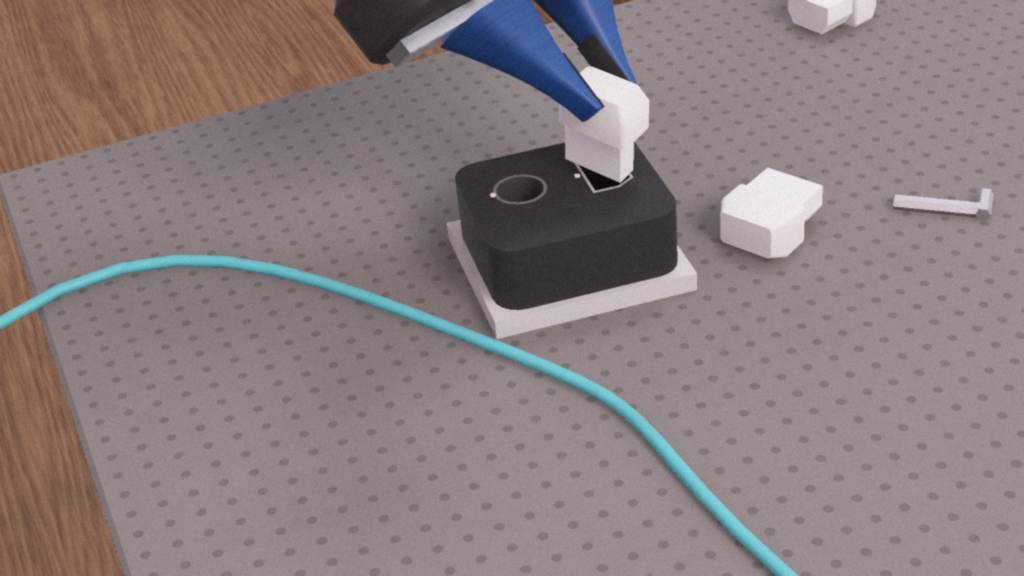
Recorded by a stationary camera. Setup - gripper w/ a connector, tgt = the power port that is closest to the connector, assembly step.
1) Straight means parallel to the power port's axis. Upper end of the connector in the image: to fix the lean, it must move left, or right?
left
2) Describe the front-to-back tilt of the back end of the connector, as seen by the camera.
Leaning toward the camera
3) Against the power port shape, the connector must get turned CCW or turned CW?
CW
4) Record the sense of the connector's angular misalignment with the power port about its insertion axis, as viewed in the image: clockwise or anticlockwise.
anticlockwise
